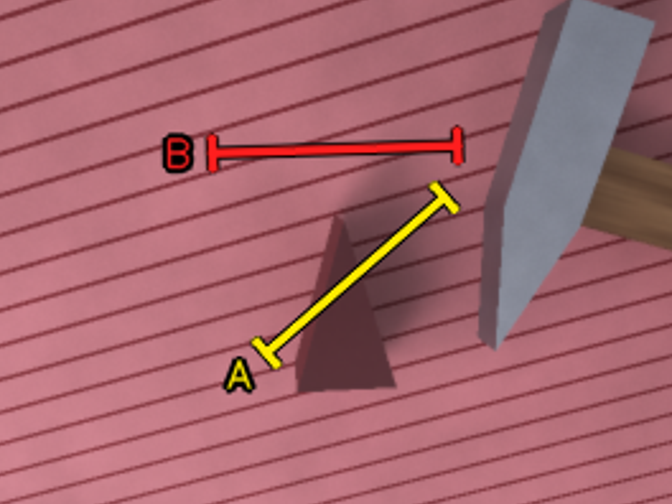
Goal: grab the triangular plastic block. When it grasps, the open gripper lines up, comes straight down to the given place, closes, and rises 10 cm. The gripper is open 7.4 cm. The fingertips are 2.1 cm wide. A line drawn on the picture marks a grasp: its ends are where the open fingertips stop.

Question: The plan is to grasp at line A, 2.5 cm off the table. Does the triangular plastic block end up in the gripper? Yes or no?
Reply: Yes
